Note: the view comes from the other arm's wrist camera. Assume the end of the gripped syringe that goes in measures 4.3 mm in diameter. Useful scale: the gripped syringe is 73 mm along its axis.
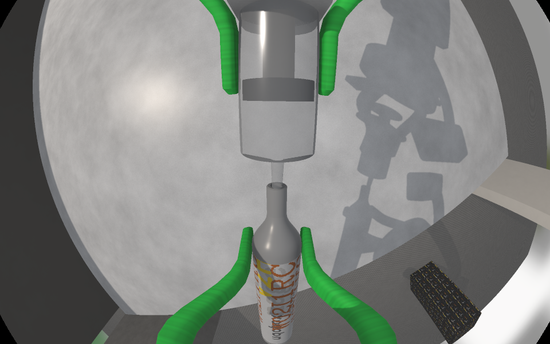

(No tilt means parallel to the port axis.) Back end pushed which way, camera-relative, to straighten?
Away from the camera.

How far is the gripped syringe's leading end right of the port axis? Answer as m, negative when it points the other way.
+0.0001

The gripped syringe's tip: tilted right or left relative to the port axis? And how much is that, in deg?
0.6° left

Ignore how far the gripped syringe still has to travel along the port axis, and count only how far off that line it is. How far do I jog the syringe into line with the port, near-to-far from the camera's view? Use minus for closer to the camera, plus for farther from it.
+2.6 mm

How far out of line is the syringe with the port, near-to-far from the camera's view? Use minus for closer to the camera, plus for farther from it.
-2.6 mm
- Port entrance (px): (276, 185)
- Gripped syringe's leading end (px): (277, 186)
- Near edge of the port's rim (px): (276, 187)
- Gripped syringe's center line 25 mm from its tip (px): (278, 113)
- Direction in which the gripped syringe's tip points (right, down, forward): [-0.01, 0.92, 0.40]

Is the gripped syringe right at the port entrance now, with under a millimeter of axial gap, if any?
Yes
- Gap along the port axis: 0.0005 m
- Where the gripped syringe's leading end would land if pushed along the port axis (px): (277, 188)
